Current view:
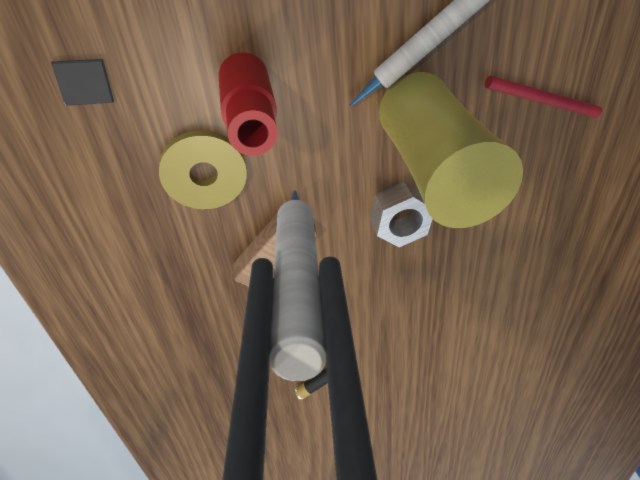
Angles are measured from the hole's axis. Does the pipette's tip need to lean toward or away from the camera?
It needs to lean toward the camera.
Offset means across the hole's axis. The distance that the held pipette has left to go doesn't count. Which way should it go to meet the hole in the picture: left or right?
Left
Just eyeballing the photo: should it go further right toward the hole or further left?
It should go further left.
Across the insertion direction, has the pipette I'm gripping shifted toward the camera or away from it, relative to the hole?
It has shifted away from the camera.
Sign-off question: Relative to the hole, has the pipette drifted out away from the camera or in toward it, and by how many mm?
Out away from the camera, 3.5 mm
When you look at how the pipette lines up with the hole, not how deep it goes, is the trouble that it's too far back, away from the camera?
Yes
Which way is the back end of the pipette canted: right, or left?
It's canted left.
